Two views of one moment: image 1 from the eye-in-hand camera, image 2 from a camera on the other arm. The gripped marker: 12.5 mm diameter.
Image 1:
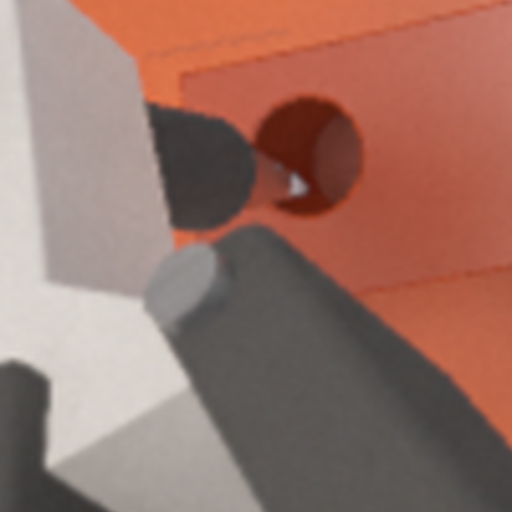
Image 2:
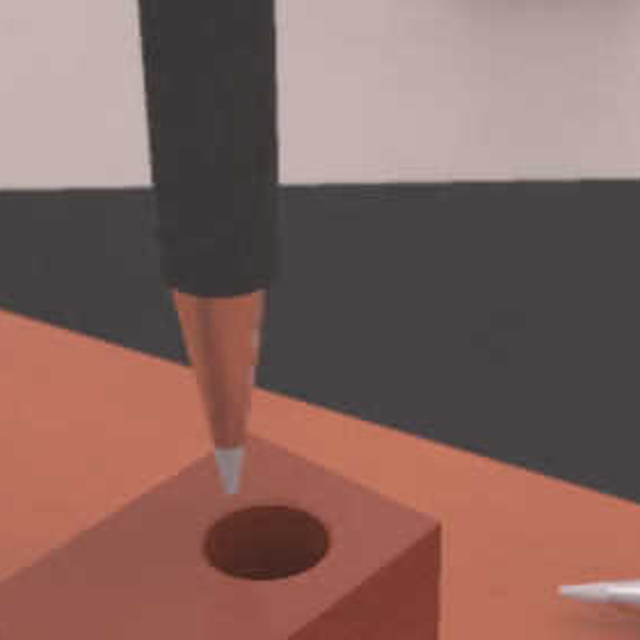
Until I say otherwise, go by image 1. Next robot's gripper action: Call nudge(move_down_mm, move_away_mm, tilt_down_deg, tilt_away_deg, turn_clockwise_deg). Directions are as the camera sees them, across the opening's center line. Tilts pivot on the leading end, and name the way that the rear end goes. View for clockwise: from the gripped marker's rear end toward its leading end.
nudge(-3.7, 1.9, 3, 0, 0)
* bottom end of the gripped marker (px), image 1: (300, 187)
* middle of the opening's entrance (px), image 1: (303, 156)
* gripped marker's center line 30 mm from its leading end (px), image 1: (194, 172)
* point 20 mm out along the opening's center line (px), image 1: (238, 153)
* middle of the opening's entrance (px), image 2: (266, 537)
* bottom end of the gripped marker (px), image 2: (230, 491)
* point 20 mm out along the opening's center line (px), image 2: (256, 388)
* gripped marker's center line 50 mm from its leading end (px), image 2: (209, 61)
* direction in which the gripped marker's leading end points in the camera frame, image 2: [0.00, 0.77, 0.64]
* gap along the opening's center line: 5.3 mm
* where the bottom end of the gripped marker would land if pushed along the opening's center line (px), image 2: (234, 529)
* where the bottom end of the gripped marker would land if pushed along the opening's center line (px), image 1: (316, 187)
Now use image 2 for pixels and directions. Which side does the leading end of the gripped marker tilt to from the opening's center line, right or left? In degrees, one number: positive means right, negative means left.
-1
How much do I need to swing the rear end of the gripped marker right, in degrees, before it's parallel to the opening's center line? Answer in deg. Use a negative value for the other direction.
-1
